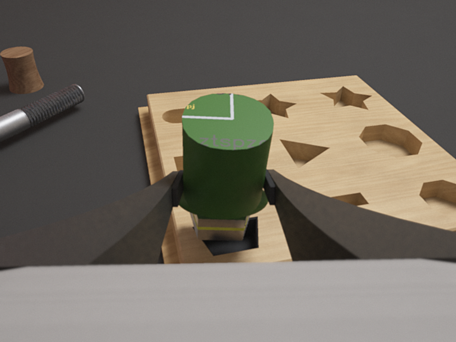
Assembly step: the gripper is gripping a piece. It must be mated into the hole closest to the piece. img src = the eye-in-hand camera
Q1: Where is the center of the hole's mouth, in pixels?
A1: (230, 236)
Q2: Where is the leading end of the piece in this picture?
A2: (219, 224)
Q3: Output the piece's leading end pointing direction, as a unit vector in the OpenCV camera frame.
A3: [-0.06, 0.71, 0.70]
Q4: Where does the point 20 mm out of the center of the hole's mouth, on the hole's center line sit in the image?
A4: (231, 205)
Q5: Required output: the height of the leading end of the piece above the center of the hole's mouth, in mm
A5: 6.6 mm
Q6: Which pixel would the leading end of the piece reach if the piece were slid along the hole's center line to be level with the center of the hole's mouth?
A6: (219, 234)
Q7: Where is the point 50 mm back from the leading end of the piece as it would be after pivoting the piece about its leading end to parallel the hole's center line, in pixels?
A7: (221, 137)
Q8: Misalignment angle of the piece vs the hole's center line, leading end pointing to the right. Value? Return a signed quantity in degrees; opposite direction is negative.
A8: -2
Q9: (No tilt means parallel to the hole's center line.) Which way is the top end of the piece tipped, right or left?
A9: It's tipped right.
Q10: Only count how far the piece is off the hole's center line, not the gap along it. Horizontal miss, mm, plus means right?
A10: -5.4 mm
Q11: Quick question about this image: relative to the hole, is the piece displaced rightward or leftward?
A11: It's displaced leftward.
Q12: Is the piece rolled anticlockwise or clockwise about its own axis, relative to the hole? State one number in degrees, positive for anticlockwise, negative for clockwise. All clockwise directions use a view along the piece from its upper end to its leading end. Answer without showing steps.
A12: -13
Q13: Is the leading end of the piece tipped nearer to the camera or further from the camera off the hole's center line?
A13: Further
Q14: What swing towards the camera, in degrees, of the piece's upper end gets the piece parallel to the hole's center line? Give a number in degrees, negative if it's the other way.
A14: -8
